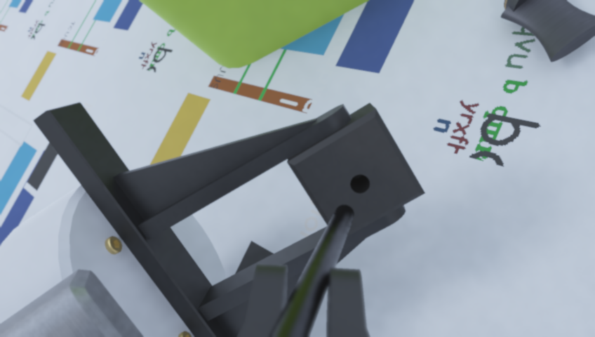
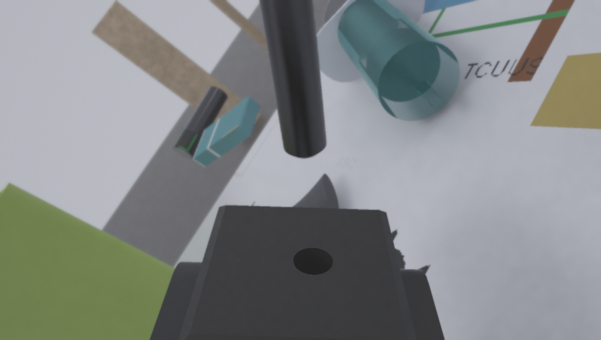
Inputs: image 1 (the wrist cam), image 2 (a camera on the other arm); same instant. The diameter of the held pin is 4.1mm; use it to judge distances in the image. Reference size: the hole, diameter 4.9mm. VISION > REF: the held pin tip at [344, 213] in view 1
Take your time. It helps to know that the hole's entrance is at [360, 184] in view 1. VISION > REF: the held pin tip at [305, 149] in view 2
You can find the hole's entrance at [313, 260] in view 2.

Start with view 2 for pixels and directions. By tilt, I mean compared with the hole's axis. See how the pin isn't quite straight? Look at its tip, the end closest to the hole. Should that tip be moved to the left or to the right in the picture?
Left
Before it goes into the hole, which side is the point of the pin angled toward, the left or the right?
It's angled toward the right.
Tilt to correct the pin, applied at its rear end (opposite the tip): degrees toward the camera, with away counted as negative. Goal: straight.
-8°
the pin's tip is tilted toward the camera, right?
no
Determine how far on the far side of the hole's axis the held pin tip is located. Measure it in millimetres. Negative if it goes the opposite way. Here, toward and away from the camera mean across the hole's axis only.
-4.7
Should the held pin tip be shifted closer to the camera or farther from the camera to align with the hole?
farther
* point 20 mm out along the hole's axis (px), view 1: [368, 210]
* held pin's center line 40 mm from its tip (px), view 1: [303, 305]
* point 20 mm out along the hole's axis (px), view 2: [320, 109]
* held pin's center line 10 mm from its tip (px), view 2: [292, 48]
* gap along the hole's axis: 17.9 mm
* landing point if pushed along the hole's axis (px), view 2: [301, 288]
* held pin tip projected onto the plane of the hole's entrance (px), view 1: [340, 188]
